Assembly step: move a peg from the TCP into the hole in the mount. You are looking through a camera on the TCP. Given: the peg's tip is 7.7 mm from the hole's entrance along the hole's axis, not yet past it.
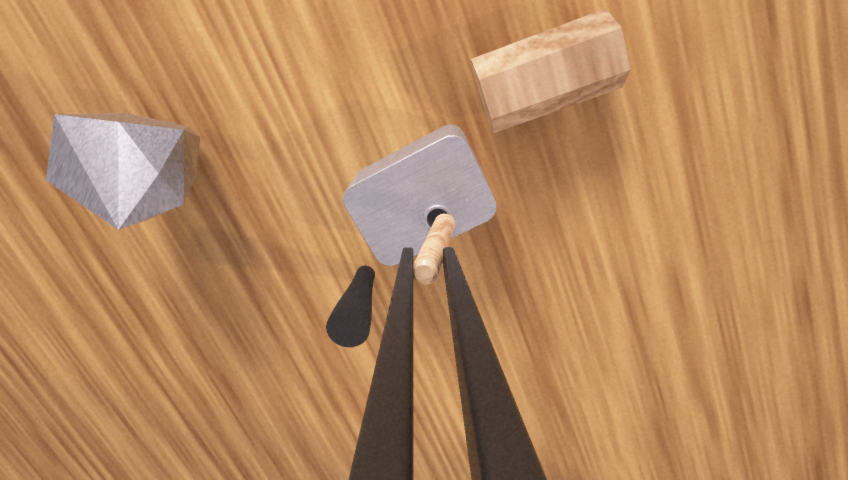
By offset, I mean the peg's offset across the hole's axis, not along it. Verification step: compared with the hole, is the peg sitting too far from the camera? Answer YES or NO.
NO
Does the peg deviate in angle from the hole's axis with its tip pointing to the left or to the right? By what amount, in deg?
8.3 deg right
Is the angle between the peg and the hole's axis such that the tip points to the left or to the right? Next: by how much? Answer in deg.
8.3 deg right
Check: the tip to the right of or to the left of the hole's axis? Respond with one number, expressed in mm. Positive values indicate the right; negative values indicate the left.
+3.1
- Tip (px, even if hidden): (445, 222)
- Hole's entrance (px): (437, 219)
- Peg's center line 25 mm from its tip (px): (436, 243)
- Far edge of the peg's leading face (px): (445, 229)
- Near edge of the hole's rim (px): (437, 208)
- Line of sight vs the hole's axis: 18.1 deg
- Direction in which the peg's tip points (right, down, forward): [0.17, -0.35, 0.92]
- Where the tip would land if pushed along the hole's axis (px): (444, 217)
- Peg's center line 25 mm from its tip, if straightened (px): (446, 243)
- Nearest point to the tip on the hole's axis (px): (437, 224)
